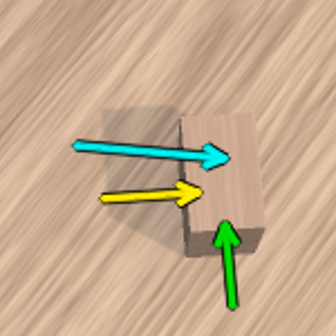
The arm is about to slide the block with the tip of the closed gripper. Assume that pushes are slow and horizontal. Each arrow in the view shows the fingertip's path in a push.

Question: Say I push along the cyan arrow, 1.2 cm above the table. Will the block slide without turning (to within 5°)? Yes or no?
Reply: No
